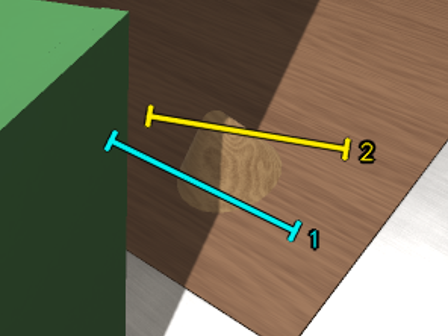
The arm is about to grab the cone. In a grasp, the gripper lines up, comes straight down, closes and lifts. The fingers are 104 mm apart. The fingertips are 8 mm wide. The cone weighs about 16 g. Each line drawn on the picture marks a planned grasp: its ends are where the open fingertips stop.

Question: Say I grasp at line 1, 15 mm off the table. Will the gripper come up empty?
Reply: Yes.
